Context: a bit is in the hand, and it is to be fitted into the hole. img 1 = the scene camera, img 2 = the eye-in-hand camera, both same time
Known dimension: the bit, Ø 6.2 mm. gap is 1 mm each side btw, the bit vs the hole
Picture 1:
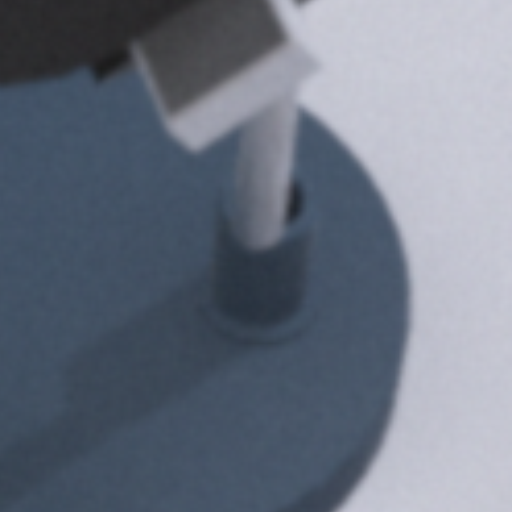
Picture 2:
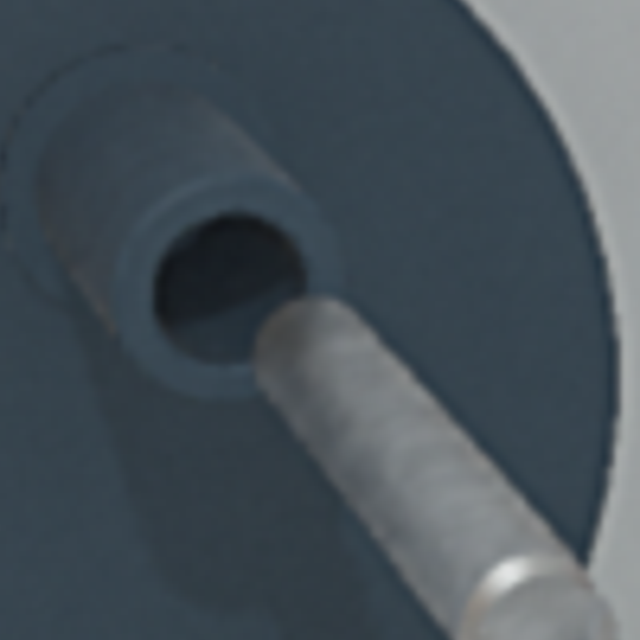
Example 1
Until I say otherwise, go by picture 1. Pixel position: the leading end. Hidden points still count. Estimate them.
[256, 230]
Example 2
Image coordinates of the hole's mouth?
[269, 198]
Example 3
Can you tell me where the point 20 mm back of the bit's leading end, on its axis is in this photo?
[267, 132]
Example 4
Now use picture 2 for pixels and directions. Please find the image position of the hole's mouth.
[232, 293]
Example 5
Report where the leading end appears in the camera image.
[307, 350]
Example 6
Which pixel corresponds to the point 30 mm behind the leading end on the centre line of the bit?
[513, 600]
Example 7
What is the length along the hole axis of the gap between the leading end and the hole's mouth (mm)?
0.1 mm
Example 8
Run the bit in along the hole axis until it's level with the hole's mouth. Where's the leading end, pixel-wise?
[306, 349]
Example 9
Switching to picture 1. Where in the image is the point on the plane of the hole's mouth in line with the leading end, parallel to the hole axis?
[256, 231]
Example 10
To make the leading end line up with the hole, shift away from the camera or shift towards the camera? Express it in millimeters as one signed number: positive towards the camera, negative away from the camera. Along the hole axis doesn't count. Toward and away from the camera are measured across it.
-5.1
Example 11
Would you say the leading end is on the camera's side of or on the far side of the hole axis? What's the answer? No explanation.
camera's side
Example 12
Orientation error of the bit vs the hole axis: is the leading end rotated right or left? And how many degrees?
0°
